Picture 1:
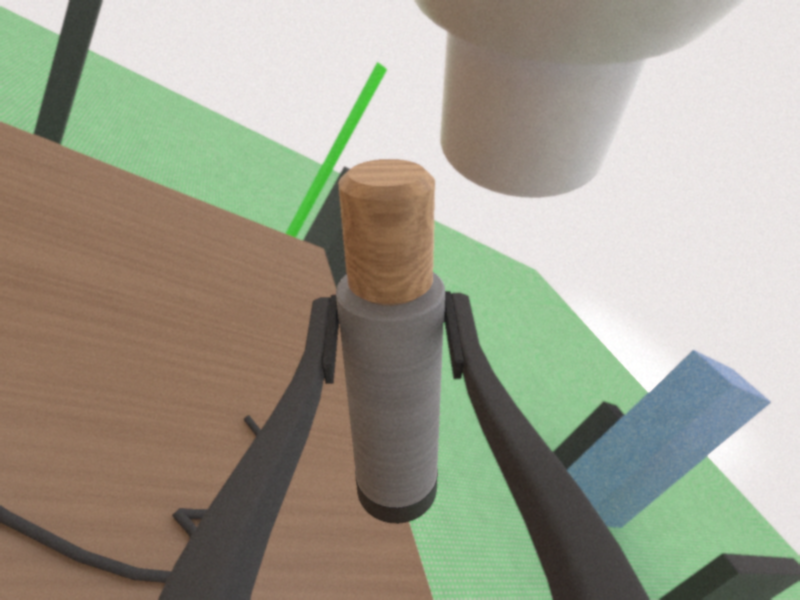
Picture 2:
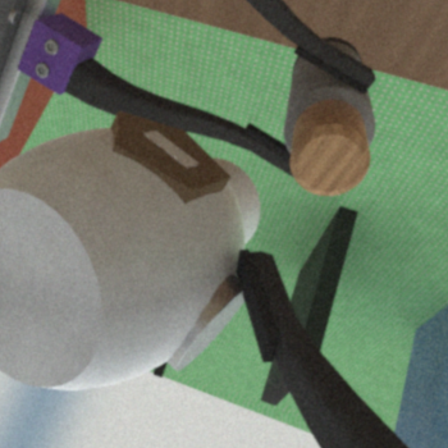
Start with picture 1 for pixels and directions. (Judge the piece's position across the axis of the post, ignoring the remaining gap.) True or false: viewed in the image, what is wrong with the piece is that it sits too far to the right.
True
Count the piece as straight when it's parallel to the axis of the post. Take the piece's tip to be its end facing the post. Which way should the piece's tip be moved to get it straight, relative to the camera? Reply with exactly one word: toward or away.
toward
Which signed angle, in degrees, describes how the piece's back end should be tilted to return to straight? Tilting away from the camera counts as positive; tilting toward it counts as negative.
+21°
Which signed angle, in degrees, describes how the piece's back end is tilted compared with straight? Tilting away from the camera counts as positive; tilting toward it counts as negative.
-21°
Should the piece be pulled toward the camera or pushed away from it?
pushed
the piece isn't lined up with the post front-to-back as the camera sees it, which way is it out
forward, toward the camera
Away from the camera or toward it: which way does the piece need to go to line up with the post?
away
